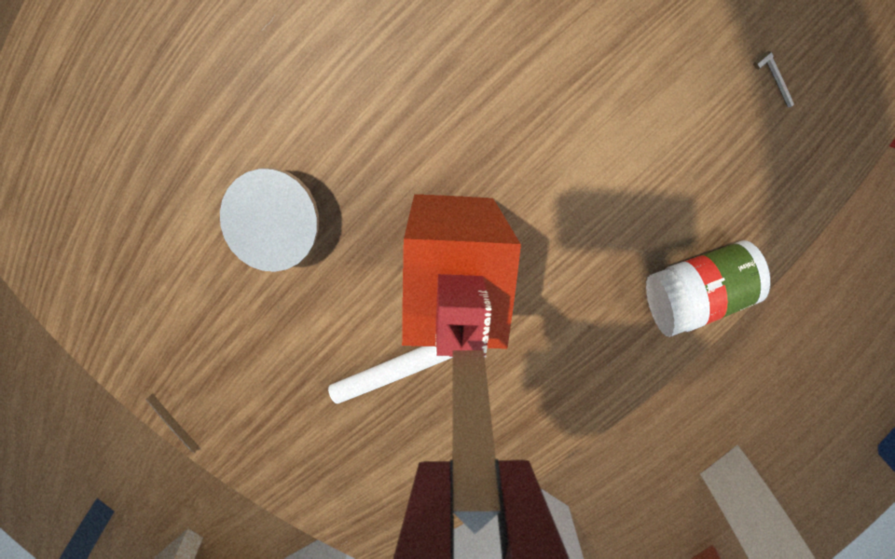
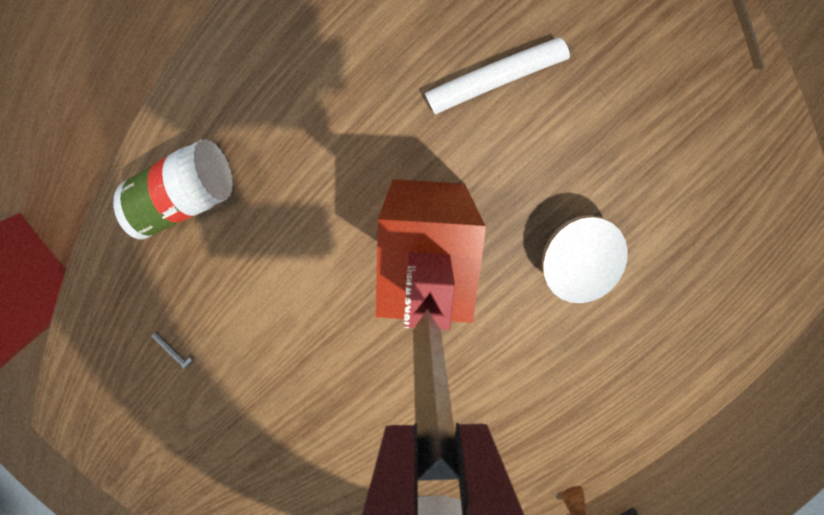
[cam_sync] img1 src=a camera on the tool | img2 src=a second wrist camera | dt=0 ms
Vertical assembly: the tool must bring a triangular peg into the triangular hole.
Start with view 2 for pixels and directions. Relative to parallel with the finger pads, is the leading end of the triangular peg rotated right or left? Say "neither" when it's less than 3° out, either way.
neither
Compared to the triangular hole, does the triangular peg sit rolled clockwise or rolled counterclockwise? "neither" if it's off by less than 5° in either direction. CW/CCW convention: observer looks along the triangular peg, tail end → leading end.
neither
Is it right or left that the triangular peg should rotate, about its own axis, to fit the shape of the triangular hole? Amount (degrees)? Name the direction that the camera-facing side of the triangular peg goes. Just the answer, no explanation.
3° right
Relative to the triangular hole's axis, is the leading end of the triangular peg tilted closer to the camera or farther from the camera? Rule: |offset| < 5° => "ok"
ok
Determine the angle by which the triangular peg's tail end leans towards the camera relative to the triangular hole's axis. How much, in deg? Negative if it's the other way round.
0
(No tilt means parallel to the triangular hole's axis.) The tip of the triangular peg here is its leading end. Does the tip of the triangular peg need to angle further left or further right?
Further right
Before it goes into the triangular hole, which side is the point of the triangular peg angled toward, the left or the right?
It's angled toward the left.
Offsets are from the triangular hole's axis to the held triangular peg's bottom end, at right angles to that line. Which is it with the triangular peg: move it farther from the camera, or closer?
Move it farther from the camera, 1.4 mm.
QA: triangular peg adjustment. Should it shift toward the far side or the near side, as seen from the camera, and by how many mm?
Far side, 1.4 mm
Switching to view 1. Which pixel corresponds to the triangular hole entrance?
(463, 333)
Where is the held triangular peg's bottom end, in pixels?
(468, 358)
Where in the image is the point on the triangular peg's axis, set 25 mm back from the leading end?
(470, 406)
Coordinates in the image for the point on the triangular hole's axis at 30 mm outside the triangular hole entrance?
(469, 385)
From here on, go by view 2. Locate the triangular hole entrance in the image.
(428, 307)
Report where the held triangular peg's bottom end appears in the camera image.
(427, 323)
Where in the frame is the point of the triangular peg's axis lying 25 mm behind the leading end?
(430, 368)
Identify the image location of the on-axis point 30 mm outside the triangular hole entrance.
(429, 354)
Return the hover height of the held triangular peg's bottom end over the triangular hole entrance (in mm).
13.5
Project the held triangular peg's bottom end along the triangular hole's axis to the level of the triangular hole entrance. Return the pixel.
(426, 304)
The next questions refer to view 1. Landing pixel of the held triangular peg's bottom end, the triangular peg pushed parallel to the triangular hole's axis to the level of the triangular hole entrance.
(465, 336)
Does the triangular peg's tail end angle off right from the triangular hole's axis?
No
